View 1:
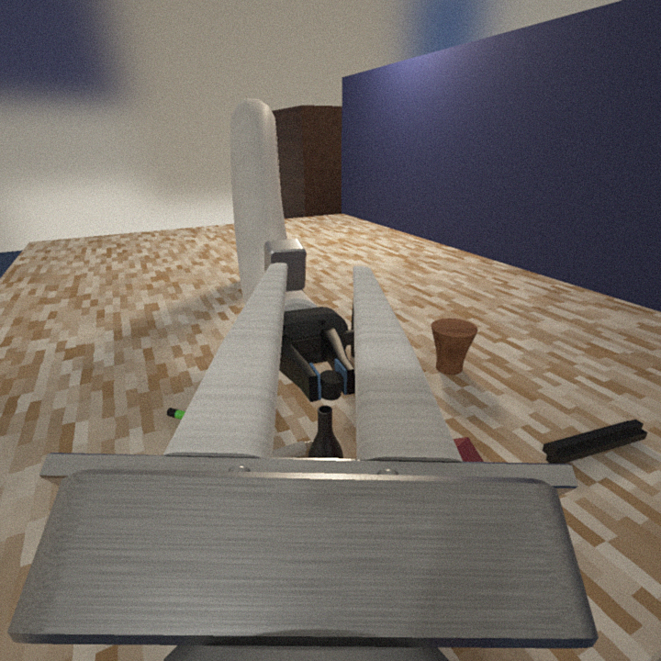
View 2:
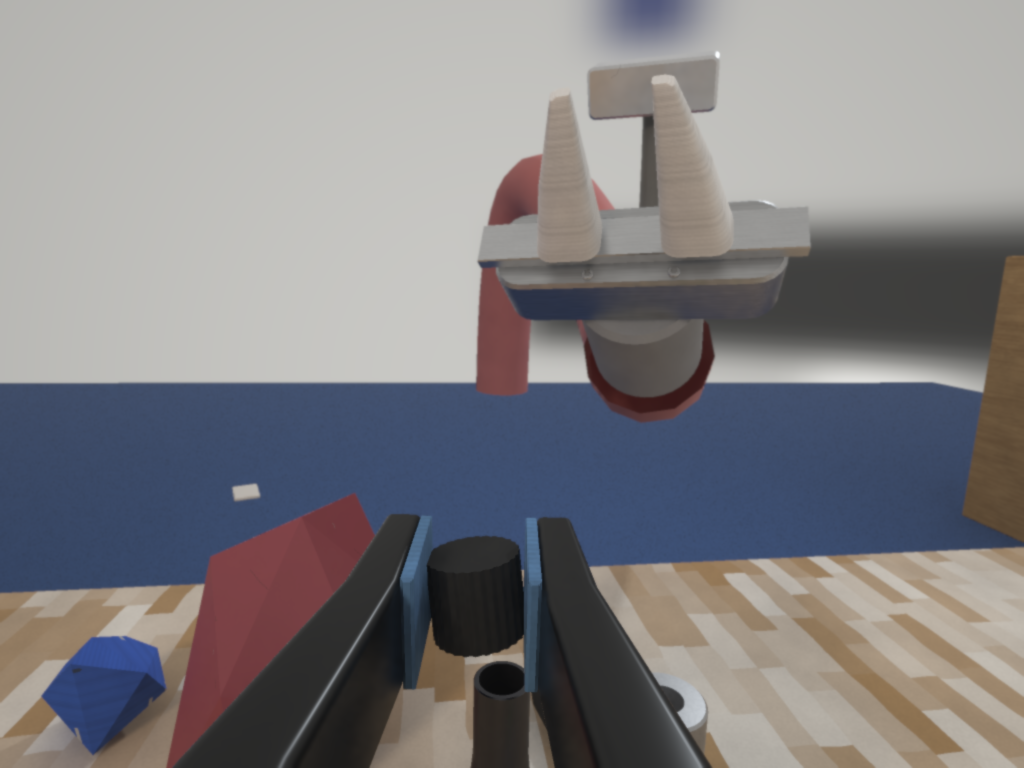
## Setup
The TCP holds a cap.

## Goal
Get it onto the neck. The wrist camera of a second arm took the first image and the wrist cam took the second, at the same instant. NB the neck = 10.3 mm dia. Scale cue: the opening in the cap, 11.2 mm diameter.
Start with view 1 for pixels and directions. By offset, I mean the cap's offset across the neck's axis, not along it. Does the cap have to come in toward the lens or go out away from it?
in
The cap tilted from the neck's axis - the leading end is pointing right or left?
Left
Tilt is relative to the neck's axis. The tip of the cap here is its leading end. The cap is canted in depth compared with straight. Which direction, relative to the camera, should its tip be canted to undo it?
Toward the camera
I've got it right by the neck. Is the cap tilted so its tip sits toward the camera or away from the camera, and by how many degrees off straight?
Tip away from the camera, 2.8°
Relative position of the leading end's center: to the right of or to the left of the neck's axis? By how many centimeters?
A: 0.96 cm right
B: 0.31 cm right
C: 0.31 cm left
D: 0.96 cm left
B
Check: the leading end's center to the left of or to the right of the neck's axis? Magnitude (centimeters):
0.31 cm right
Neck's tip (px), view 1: [324, 409]
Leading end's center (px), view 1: [329, 393]
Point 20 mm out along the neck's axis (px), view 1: [324, 384]
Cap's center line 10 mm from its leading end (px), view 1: [331, 381]
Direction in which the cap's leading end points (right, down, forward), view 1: [-0.13, 0.88, 0.46]
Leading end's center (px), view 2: [480, 630]
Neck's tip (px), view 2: [502, 678]
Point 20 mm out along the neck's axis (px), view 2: [504, 576]
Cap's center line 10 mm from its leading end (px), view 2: [474, 575]
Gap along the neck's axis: 1.08 cm
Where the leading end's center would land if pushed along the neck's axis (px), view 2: [479, 686]
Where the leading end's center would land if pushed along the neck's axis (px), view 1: [329, 406]
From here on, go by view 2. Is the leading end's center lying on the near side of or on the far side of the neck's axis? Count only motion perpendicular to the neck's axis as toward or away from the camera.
Near side
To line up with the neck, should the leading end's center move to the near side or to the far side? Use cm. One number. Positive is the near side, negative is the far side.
-0.20
